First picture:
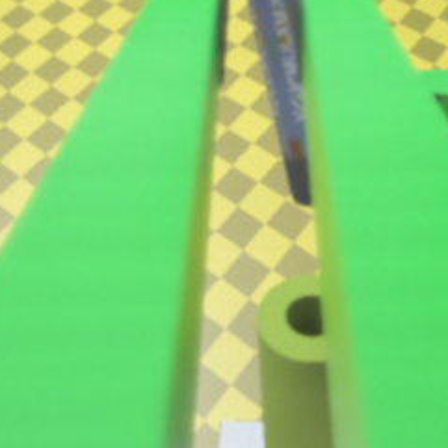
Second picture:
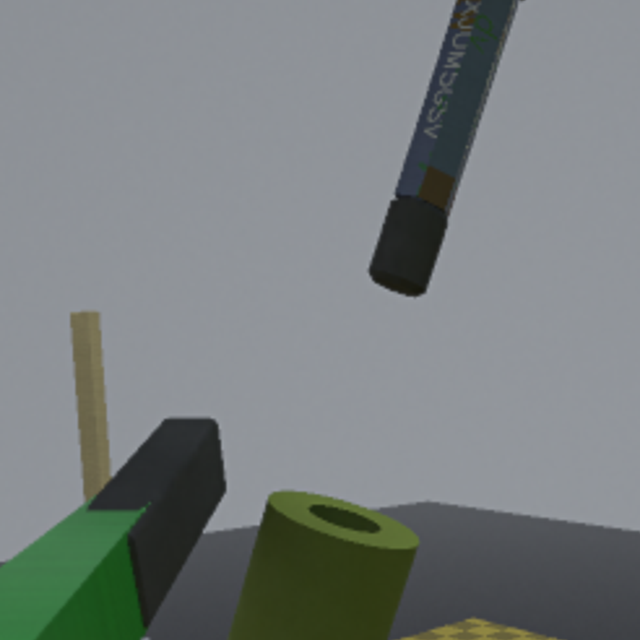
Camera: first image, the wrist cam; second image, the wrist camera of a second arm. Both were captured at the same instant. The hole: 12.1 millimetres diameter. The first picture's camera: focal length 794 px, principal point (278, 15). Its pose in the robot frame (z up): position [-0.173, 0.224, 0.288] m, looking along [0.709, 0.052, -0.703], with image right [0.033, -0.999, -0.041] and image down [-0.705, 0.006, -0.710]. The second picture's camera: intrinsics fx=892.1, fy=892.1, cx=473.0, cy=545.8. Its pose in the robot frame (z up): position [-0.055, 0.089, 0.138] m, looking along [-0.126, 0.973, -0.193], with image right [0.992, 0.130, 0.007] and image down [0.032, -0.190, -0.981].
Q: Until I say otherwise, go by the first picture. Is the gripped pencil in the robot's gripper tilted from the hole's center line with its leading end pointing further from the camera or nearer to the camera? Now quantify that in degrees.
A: 1 degree further

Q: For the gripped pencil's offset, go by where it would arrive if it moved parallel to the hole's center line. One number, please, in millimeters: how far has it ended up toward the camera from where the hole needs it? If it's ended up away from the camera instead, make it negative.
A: +2.8 mm

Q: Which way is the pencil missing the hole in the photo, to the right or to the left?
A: It's missing it to the right.

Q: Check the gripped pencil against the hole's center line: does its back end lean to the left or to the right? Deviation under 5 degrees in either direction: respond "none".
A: left

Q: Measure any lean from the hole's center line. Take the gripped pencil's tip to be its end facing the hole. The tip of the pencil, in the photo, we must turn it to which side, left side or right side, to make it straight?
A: left
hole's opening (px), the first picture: (311, 315)
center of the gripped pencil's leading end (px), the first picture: (314, 195)
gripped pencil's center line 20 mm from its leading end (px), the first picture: (297, 114)
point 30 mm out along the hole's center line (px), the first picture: (310, 211)
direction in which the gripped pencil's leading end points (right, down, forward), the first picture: [0.18, 0.88, 0.45]
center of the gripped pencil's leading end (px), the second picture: (395, 288)
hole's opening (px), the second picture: (345, 518)
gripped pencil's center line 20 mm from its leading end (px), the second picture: (437, 158)
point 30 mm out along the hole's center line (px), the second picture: (401, 335)
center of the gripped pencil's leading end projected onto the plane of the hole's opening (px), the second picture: (327, 513)
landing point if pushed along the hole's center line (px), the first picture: (315, 325)

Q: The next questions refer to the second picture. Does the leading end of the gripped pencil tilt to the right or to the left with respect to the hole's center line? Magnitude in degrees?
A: 1 degree left

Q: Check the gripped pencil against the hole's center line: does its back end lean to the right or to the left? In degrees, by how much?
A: 1 degree right
